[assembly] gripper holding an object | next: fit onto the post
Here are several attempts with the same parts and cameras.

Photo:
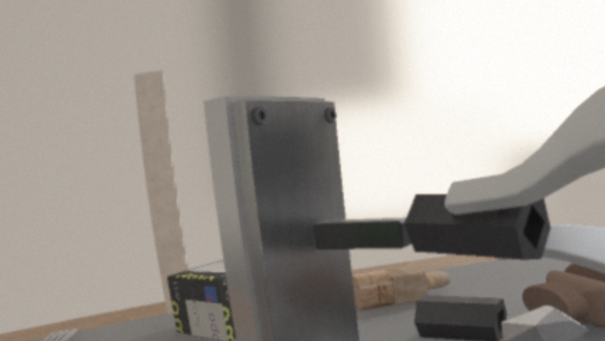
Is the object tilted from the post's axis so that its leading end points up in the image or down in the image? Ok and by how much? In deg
2.2° up
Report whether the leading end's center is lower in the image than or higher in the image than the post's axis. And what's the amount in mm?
3.1 mm higher
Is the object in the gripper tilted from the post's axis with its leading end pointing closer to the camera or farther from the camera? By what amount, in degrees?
15.0° farther

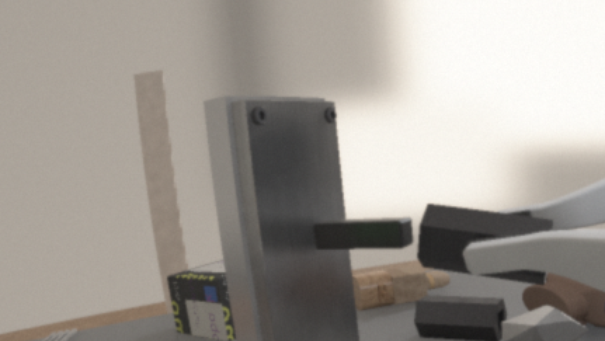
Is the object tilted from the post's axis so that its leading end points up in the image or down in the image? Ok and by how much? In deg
8.0° up
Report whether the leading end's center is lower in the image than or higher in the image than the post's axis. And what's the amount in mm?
1.1 mm lower
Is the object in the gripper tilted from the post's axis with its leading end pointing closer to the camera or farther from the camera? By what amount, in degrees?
11.9° closer

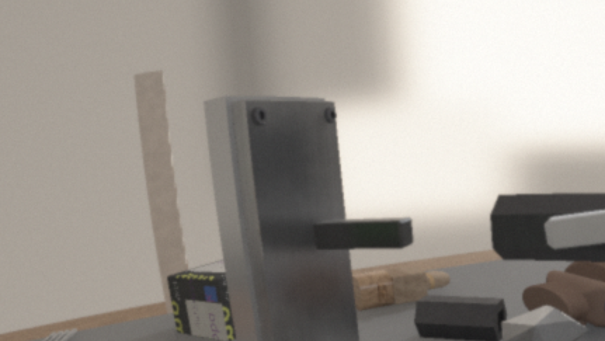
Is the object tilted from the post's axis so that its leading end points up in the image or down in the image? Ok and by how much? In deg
0.3° down
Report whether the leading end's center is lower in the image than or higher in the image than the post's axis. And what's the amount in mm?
1.4 mm higher
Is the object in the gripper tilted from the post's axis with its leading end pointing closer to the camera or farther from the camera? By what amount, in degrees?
2.3° farther

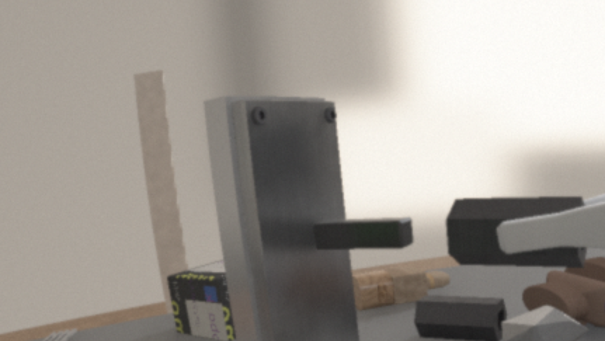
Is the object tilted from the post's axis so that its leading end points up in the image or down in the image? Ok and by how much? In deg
0.0°
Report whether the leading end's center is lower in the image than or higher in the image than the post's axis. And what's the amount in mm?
0.0 mm
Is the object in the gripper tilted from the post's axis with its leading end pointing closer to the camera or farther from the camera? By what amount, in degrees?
0.0°

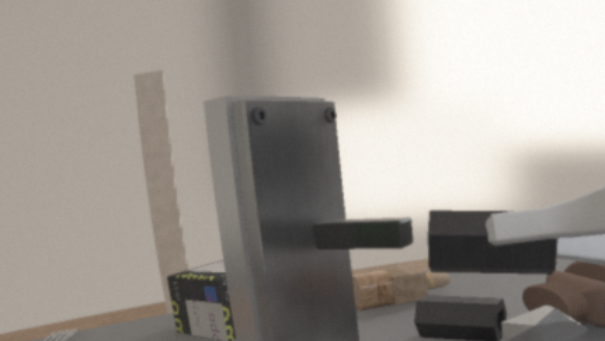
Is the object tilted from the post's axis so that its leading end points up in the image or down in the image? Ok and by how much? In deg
0.8° up
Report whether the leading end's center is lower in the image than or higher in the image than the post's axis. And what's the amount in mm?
3.1 mm lower
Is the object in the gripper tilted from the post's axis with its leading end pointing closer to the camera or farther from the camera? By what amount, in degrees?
19.3° closer

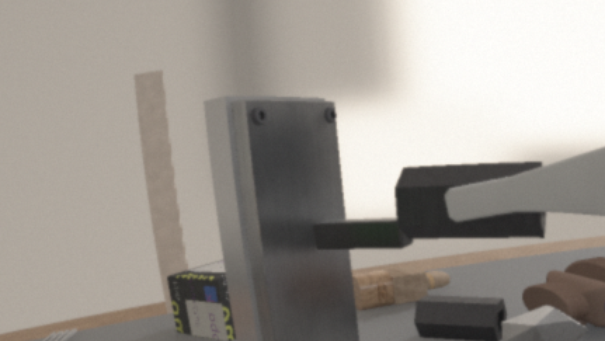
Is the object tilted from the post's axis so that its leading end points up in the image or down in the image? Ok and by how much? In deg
0.3° down
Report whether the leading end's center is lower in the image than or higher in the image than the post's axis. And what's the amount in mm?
9.2 mm higher
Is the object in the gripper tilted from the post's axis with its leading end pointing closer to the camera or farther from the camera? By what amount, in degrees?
7.8° closer

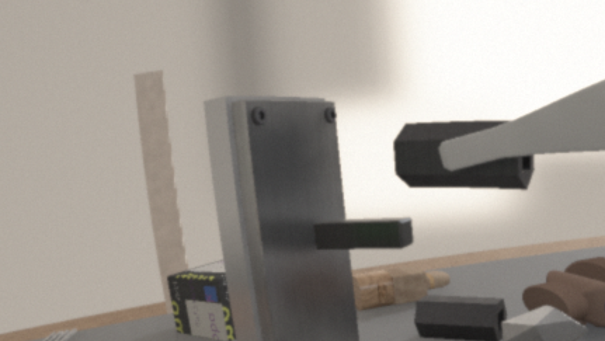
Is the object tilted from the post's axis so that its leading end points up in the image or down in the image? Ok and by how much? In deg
2.9° up
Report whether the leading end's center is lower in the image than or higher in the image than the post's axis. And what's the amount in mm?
25.7 mm higher
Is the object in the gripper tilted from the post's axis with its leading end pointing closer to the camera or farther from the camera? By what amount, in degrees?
1.2° farther

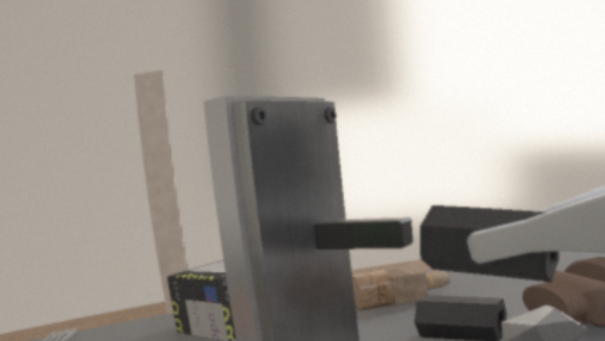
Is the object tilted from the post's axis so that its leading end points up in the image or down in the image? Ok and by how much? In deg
4.4° up
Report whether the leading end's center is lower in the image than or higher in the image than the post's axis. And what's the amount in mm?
1.7 mm lower
